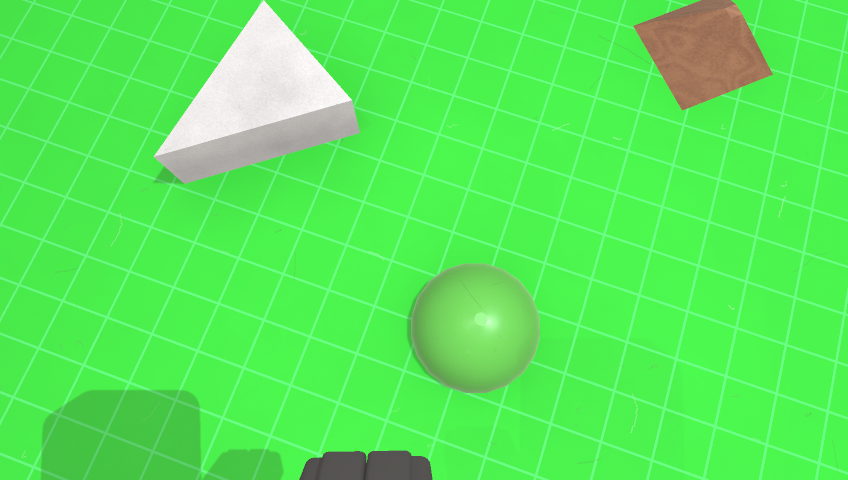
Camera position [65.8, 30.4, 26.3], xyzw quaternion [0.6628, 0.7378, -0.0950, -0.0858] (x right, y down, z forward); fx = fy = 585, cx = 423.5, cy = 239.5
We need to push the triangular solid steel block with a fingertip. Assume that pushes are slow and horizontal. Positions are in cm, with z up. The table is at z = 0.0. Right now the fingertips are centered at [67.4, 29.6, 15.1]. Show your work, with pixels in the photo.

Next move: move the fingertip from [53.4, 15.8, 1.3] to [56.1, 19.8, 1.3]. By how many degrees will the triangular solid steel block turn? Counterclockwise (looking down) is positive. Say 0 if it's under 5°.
Center of mass: [267, 101]
Path: [145, 90] to [217, 151]
Looking along the push, its line passes 3.2 cm right of the center of mass.
Pushing on the right turns it counterclockwise.
Answer: 34
